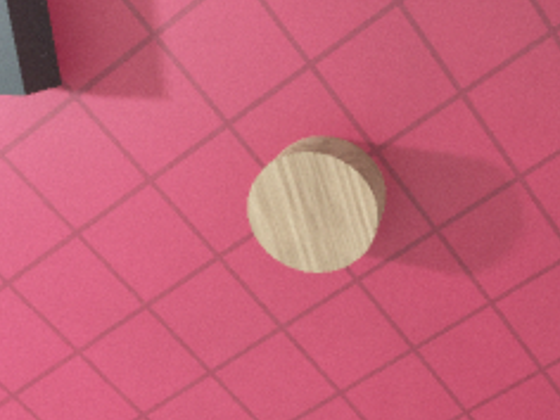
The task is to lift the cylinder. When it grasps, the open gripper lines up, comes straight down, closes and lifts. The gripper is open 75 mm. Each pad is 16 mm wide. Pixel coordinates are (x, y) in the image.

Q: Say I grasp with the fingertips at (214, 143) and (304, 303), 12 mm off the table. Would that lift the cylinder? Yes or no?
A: No
